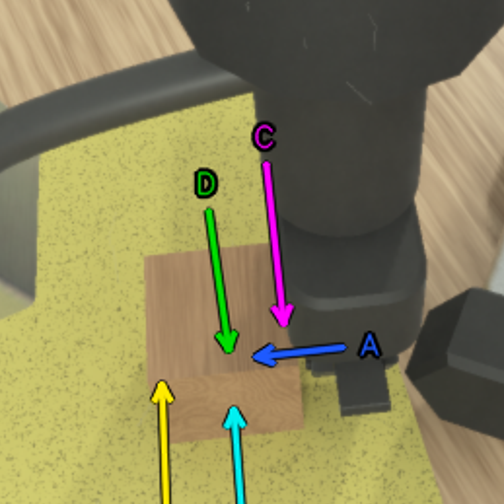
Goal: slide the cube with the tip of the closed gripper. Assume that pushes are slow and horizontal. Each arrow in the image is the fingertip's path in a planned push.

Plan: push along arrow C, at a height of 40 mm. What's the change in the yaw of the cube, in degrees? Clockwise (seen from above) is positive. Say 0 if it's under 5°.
41
